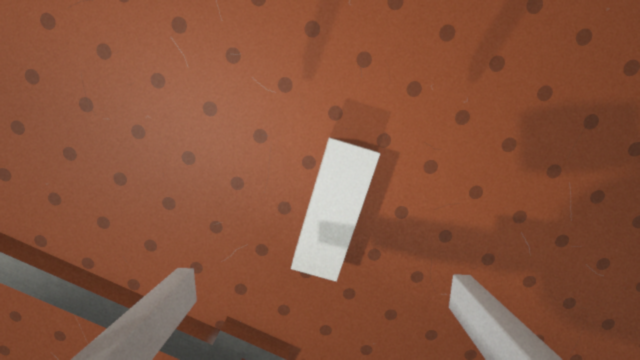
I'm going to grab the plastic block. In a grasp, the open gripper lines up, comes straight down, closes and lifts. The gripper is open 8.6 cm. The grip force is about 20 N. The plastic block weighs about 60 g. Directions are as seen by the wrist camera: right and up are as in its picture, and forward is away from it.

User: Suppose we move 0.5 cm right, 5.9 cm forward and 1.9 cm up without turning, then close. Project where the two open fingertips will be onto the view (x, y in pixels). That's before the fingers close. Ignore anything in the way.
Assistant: (256, 209) and (405, 212)

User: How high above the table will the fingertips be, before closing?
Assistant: 3.2 cm

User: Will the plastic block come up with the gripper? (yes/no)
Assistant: no

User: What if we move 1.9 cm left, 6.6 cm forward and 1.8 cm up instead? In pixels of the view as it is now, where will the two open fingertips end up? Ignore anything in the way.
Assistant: (219, 209) and (360, 212)
